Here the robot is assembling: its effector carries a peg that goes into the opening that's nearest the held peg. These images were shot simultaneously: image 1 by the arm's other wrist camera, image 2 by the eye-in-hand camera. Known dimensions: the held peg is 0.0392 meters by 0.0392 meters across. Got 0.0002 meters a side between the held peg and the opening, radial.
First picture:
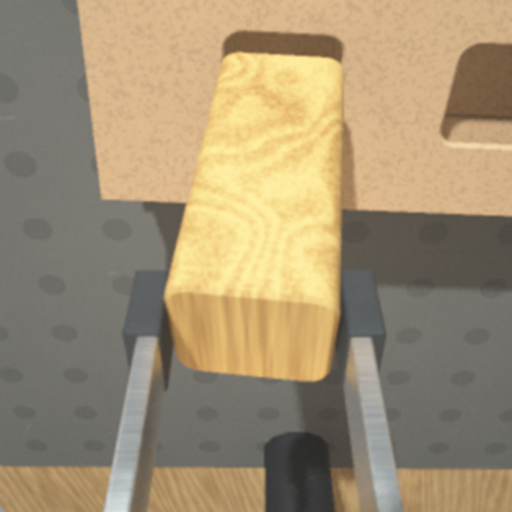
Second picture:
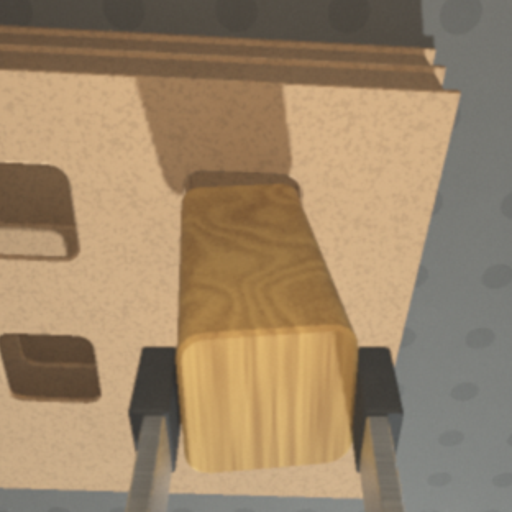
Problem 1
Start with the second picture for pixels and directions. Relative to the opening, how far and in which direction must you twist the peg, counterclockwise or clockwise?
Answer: Twist it 2.8° clockwise.
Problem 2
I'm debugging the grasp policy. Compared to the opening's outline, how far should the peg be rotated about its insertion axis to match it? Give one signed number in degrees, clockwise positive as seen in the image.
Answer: 2.8°
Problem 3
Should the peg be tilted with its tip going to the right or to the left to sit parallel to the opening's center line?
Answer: right
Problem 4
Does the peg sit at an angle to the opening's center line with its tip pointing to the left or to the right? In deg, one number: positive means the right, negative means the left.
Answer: -5.5
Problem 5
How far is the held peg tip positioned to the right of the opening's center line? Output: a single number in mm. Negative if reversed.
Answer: +0.1
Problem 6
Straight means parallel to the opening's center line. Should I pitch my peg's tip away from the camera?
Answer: No.
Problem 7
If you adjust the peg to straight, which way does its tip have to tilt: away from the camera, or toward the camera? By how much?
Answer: Toward the camera, 10.7 degrees
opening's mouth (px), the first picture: (280, 88)
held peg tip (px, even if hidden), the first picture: (281, 102)
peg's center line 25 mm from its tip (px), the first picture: (274, 154)
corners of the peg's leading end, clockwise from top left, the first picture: (223, 52), (342, 59), (332, 146), (228, 139)
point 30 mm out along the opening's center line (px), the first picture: (283, 136)
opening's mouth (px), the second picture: (241, 223)
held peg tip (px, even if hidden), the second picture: (241, 238)
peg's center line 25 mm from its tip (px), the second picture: (247, 272)
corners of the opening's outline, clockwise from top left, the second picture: (184, 171), (302, 177), (293, 269), (186, 265)
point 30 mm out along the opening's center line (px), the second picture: (238, 276)
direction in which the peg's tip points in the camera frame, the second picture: [-0.11, -0.44, 0.89]
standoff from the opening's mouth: 9.2 mm
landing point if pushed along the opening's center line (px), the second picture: (242, 223)
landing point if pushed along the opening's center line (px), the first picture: (280, 89)
